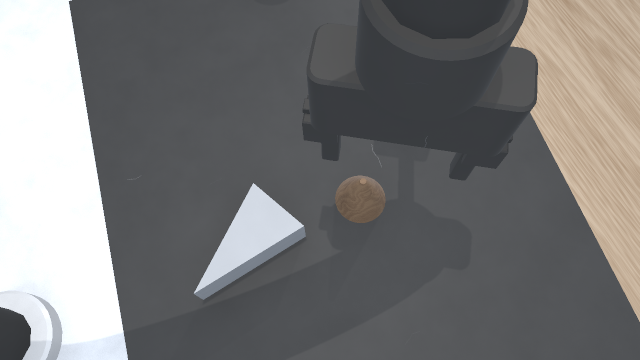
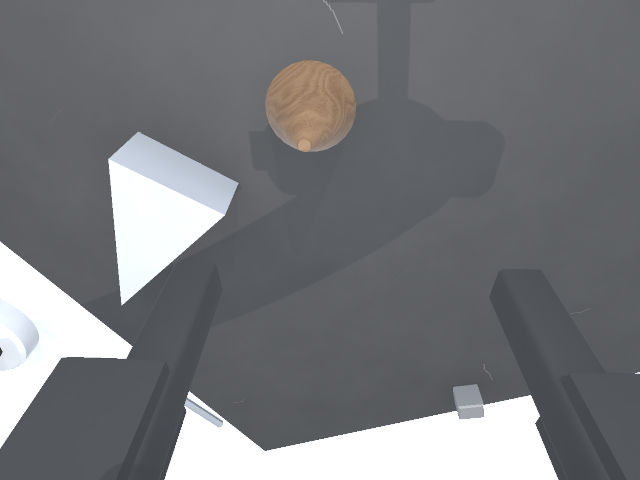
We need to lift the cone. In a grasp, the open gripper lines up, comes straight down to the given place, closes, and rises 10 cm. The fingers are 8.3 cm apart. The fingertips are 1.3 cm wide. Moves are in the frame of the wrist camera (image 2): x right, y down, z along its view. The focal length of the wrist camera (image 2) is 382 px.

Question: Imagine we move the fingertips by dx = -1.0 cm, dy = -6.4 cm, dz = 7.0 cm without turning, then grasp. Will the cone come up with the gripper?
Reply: Yes.
